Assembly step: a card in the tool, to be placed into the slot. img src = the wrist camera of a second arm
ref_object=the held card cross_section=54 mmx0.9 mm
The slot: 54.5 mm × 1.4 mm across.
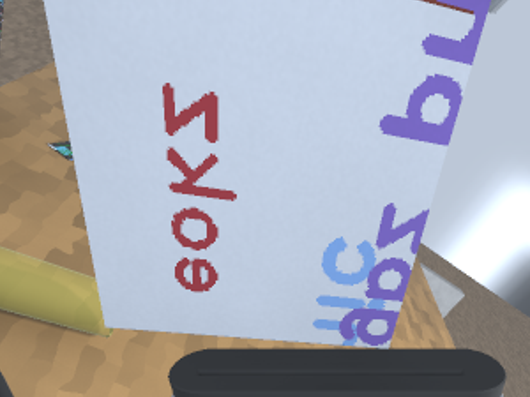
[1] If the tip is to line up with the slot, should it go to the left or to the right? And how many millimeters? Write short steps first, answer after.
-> Tip at [256, 338], slot at [330, 372]
Gap along the axis ≈ 8.0 mm
Pushed straight in, it lands at [261, 371]
Its miss has a component of 68.6 px to the left
Scale that way ≈ 4.85 px/mm
Offset = 68.6 / 4.85 = 14.1 mm
Final answer: 14.1 mm right
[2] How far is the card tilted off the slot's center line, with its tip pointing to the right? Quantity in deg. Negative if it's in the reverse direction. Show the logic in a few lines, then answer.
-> Tip at [256, 338]
30 mm back along its center line: [267, 167]
If it were straight, that would be at [233, 164]
The difference has a component of 34.7 px to the right
At about 6.69 px/mm, that's 34.7 / 6.69 = 5.2 mm
Its rear end leans asin(5.2 / 30) = 10° that way, so its tip points to the left
Final answer: -10
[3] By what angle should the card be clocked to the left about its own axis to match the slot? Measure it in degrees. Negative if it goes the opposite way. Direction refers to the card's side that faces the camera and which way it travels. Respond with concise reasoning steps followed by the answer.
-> Across its tip, its midline runs from [114, 327] to [381, 347]
Matched to the slot, that would run from [120, 317] to [384, 357]
So it's rolled about 8° to the right
Final answer: 8
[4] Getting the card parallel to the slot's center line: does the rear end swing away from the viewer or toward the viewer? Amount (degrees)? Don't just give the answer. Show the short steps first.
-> If it were straight, the card would be seen about 60° from end-on
It's seen about 59° from end-on
Its rear end leans 60 - 59 = 1° toward the viewer, so its tip points away from the viewer
Final answer: 1° away
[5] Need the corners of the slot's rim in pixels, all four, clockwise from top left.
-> [203, 370], [456, 370], [458, 374], [202, 374]
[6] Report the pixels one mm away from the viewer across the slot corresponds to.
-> 2.8
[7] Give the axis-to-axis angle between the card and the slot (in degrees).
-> 10
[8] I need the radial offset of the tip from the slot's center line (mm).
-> 14.3
